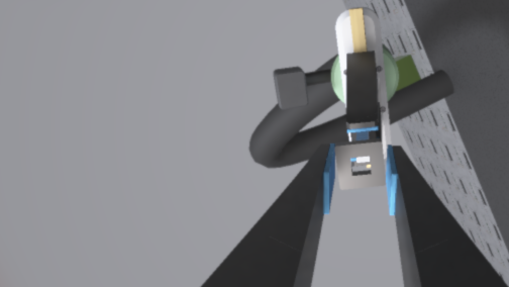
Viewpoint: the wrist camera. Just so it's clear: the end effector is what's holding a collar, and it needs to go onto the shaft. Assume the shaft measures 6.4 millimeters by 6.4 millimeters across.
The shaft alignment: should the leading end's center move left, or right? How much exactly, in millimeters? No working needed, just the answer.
right, 1 mm
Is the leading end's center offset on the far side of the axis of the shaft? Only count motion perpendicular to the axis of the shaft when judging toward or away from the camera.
no
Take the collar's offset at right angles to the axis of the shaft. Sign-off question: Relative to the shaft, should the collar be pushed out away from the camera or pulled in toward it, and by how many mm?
Out away from the camera, 6 mm
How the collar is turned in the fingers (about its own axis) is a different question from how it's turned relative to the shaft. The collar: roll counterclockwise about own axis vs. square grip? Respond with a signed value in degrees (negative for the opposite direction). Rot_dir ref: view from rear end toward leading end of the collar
7
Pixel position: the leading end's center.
(360, 161)
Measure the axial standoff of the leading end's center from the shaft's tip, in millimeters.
23 mm
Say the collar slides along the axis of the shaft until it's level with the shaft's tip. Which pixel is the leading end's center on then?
(361, 143)
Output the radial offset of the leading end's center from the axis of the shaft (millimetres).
6 mm
